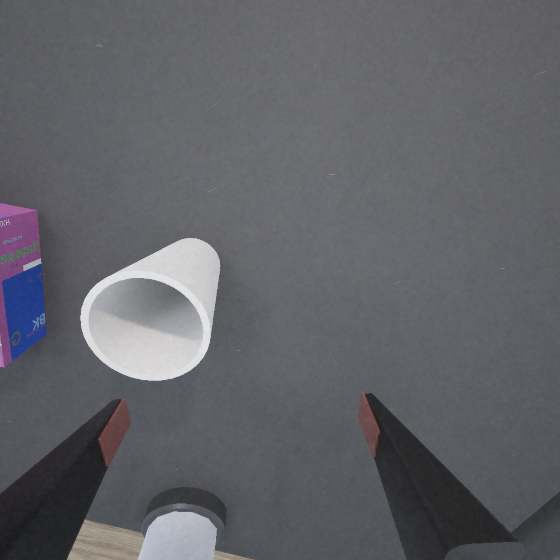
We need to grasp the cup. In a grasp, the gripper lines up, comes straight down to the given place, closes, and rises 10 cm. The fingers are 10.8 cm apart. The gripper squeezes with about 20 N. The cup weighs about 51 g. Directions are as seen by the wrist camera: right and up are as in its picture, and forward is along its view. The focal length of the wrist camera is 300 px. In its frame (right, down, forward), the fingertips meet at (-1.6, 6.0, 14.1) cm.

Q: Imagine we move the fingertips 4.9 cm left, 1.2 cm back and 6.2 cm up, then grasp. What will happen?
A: The fingers miss it, and close on air.

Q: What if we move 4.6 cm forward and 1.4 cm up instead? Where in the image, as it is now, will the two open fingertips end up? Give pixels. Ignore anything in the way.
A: (166, 356) and (340, 353)

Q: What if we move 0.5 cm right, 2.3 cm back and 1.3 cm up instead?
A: (110, 403) and (387, 396)

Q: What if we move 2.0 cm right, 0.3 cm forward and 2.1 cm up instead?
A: (174, 363) and (398, 359)

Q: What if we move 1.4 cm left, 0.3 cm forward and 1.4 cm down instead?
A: (100, 437) and (328, 431)
